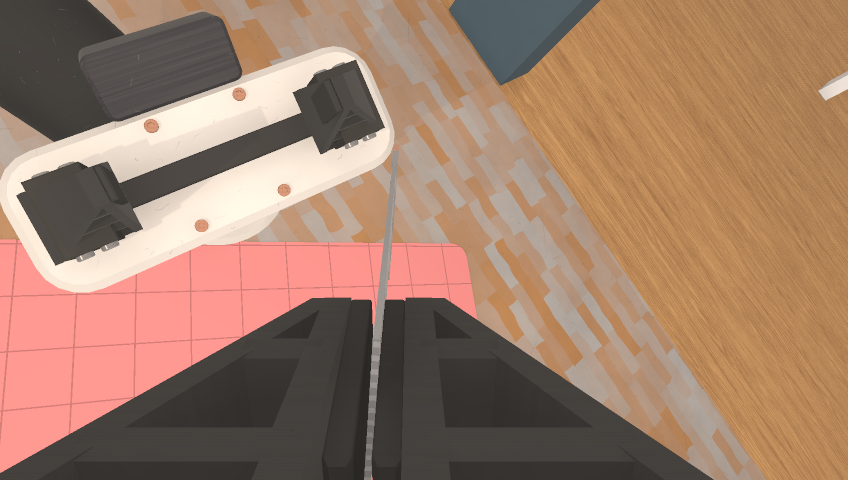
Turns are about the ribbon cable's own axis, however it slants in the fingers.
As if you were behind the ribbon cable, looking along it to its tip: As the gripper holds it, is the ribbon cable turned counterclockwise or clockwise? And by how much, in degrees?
4.6° clockwise
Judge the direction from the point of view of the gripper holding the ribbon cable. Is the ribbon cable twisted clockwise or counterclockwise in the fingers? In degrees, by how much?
4.6° clockwise
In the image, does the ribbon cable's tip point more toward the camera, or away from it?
away
